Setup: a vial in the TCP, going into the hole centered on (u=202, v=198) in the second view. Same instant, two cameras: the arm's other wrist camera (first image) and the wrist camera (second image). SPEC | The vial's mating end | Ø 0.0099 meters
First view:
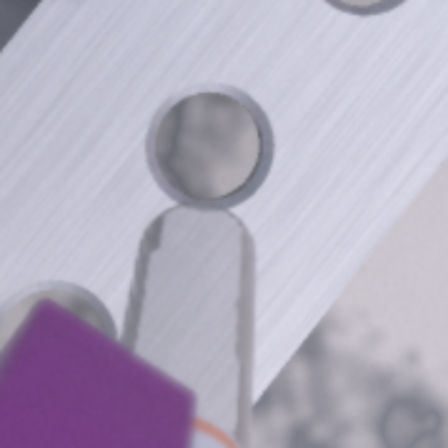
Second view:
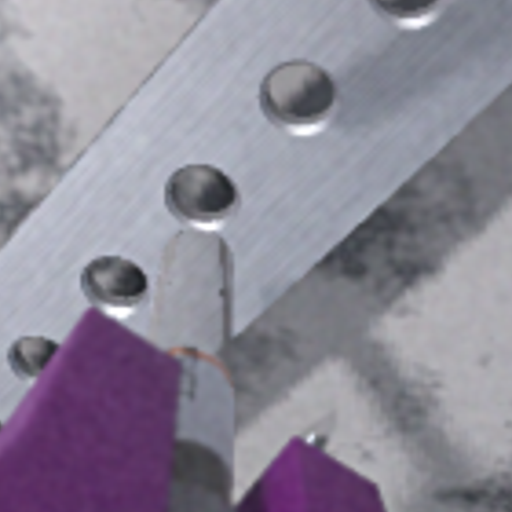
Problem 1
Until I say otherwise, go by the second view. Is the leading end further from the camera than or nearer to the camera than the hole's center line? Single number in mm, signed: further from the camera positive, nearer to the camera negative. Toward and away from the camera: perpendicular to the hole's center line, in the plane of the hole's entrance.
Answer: -8.3
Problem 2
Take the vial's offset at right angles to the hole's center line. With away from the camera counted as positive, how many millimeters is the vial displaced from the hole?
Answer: -8.3 mm
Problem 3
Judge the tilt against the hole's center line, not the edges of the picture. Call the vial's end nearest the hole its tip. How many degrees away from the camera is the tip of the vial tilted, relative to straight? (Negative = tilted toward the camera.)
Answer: 16°
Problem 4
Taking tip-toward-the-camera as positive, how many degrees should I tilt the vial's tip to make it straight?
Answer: 16 degrees
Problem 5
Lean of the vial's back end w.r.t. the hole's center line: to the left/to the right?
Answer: Right
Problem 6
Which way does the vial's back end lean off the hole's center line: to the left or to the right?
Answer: Right
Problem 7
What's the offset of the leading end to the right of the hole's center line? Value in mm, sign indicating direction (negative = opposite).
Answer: 1.9
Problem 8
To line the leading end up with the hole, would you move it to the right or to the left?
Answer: Left
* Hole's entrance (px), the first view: (210, 146)
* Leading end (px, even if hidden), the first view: (197, 254)
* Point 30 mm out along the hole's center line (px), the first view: (248, 164)
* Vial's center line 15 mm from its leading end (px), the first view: (189, 325)
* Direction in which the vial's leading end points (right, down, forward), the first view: [0.00, -0.28, 0.96]
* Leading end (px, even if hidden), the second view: (197, 260)
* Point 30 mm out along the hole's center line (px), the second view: (167, 309)
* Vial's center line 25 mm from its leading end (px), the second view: (190, 332)
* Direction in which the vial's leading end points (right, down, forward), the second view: [0.00, -0.28, 0.96]
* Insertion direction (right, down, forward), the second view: [0.14, -0.51, 0.85]
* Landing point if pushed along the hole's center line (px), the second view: (227, 159)
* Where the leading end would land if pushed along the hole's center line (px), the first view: (168, 224)
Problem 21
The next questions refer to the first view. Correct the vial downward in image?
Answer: No
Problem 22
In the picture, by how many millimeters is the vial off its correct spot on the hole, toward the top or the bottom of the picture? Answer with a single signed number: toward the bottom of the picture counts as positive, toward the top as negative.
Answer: +7.5 mm
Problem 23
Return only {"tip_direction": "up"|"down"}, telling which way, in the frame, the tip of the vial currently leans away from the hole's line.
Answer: {"tip_direction": "up"}
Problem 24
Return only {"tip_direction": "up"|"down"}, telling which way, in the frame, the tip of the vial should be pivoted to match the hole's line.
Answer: {"tip_direction": "down"}
